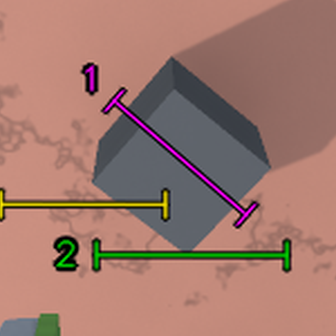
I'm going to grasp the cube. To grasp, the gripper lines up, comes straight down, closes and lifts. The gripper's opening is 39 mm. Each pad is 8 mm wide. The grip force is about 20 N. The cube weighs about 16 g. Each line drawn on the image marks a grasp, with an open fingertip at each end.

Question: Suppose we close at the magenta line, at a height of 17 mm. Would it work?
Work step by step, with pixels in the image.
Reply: Open fingertips: (114, 100) and (246, 214)
Way in: clear.
The fingers overlap it by 10 mm from their tips.
Width at the pads: 26 mm
Once gripped, the pads press on it head-on.
Weight: about 16 g
Center of mass: (179, 153), 0 mm horizontally from the middle of where it's gripped
The pads can hold that.
Answer: Yes
